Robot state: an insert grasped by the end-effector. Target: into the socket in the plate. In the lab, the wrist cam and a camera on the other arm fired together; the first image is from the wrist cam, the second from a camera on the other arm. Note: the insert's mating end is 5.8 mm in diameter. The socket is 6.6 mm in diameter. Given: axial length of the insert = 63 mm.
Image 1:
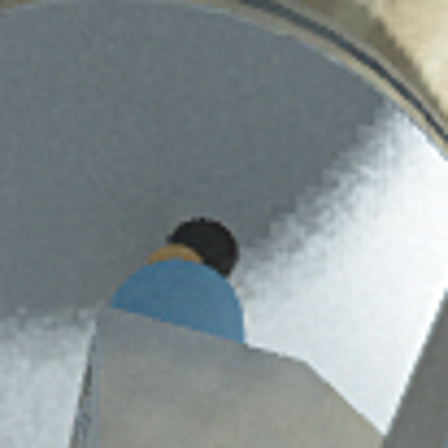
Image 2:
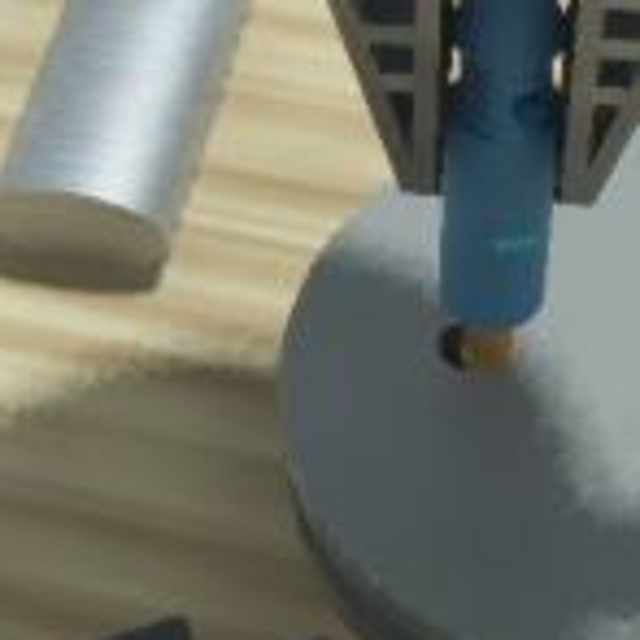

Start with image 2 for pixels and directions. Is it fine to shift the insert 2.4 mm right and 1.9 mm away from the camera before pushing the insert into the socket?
Not yet. That move goes the wrong way. Tilt the insert's tail end 5° toward the camera, pivoting on its tip. Shift the insert 2.4 mm left and 1.9 mm away from the camera. Then push it straight in.
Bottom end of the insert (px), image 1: (174, 273)
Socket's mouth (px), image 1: (201, 253)
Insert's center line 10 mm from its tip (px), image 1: (175, 316)
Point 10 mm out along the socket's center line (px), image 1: (195, 290)
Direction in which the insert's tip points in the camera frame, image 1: [0.00, -0.49, 0.87]
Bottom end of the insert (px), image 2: (487, 357)
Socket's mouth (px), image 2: (466, 345)
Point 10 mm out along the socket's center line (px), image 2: (467, 294)
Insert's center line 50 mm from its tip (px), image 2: (508, 38)
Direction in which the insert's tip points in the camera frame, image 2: [0.01, 0.66, 0.75]
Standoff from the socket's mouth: 0.4 mm
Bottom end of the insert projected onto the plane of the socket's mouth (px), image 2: (487, 359)
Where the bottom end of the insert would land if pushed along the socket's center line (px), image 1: (174, 272)
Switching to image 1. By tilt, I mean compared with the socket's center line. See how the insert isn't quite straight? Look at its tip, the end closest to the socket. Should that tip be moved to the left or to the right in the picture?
Right
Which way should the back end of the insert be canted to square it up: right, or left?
It should be canted left.
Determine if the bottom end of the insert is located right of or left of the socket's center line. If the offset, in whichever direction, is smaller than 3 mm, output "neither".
neither
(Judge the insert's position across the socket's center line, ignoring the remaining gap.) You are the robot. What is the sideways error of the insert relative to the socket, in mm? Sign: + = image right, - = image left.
-2.1 mm
